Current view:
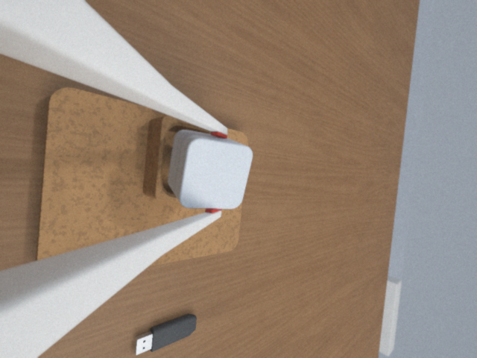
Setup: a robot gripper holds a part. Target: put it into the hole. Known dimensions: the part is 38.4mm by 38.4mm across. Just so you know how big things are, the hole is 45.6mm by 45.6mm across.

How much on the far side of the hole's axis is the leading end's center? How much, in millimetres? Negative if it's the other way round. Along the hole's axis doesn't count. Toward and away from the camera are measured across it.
-3.0
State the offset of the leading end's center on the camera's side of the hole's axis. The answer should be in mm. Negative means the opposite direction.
3.0
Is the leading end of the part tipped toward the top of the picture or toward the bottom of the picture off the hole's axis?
Up
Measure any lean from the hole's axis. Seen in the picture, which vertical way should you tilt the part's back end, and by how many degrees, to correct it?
Up, 13.6°
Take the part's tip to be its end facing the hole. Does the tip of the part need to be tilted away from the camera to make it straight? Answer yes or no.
no
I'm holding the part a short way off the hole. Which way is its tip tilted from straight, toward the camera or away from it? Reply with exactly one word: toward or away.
away
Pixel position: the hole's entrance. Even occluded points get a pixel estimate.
(196, 162)
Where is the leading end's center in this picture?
(200, 162)
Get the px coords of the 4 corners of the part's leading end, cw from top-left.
(176, 128), (231, 138), (220, 190), (167, 187)
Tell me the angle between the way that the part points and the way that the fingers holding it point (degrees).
49.3
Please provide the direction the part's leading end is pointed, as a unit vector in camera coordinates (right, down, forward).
[-0.46, -0.32, 0.83]
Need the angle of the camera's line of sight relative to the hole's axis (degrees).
31.6
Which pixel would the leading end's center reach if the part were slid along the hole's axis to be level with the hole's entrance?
(192, 161)
